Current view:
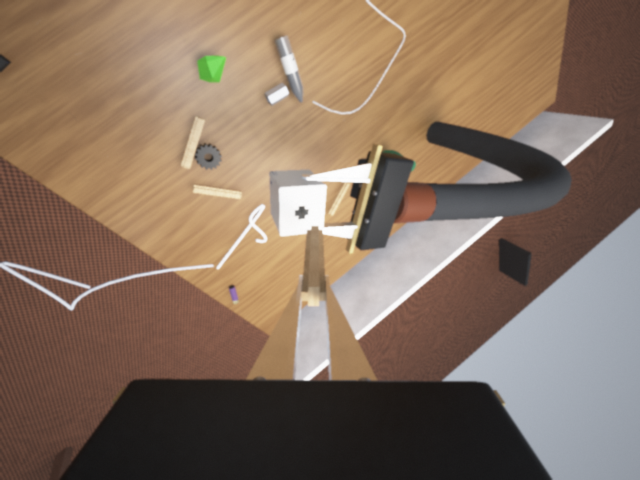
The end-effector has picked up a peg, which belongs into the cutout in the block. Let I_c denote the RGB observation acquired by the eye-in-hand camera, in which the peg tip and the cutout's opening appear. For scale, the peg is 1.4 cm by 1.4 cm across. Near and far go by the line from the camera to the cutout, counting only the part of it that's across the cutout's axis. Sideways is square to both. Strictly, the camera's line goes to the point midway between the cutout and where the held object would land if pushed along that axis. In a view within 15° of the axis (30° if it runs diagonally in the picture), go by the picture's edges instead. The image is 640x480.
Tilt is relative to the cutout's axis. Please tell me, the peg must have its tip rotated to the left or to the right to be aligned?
To the left.
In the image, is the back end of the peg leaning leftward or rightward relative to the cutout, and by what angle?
Leftward, 14.6°
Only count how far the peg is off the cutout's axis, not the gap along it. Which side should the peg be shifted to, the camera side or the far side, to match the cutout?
The camera side, 2.0 mm.
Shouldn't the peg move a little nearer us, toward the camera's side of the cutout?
Yes
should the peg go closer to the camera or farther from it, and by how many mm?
closer to the camera, 2.0 mm
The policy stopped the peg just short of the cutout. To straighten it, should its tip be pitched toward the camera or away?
Its tip should be pitched toward the camera.
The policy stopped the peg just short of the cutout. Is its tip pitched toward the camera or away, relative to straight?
Its tip is pitched away from the camera.
